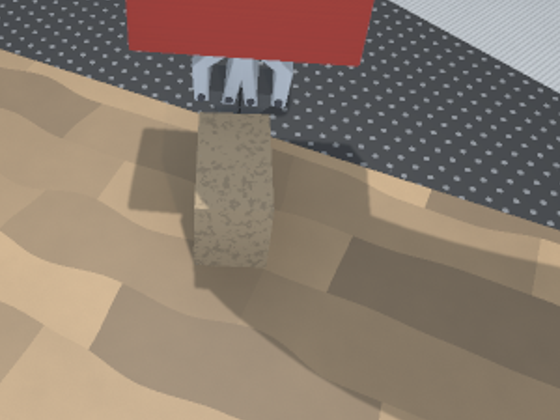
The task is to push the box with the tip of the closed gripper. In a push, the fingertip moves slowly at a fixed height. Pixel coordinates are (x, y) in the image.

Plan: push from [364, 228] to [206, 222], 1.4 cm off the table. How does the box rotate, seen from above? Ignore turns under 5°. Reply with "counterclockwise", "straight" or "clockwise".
clockwise
